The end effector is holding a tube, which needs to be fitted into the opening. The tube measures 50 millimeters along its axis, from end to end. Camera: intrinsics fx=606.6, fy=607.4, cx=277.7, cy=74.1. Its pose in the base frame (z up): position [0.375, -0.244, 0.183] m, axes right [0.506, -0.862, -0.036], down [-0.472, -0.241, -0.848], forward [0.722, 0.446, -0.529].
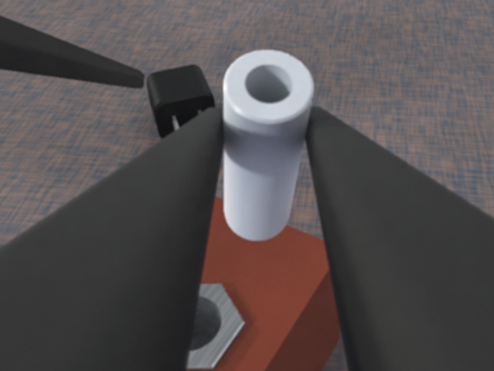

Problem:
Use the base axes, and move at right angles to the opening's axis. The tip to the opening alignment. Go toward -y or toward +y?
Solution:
+y

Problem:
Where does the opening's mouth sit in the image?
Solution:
(189, 322)

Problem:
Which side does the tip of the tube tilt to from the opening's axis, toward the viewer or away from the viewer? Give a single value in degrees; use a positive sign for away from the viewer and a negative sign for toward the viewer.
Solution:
21.8

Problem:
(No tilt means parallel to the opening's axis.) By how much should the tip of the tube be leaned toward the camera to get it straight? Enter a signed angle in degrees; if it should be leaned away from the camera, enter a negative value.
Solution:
21.8°

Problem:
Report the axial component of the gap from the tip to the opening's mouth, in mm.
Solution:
38

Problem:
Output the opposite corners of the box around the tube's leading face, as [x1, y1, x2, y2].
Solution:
[224, 179, 289, 240]

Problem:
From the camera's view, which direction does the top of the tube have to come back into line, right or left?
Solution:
Left

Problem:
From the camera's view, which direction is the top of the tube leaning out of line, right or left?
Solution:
Right

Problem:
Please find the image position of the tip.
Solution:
(257, 209)

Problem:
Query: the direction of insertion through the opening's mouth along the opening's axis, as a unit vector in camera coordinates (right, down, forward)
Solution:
[0.04, 0.85, 0.53]

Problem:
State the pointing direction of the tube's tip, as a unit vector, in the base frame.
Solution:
[0.26, 0.27, -0.93]

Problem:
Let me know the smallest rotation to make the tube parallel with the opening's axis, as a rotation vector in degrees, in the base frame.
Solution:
[-16, 15, 0]

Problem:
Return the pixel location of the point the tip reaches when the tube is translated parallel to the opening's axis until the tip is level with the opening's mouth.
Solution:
(265, 315)

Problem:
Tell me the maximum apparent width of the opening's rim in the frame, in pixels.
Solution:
66

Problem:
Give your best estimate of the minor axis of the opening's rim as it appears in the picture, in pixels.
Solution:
53

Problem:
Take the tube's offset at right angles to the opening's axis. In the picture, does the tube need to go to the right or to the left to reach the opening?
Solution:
It needs to go to the left.

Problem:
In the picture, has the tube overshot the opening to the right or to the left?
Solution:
It has overshot to the right.

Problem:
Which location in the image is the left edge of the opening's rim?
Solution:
(157, 328)

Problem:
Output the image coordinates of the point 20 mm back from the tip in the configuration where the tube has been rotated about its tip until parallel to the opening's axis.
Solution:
(252, 141)

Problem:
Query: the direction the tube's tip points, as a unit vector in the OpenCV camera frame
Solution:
[-0.07, 0.60, 0.80]

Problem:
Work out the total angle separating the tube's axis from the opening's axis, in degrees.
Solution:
21.9
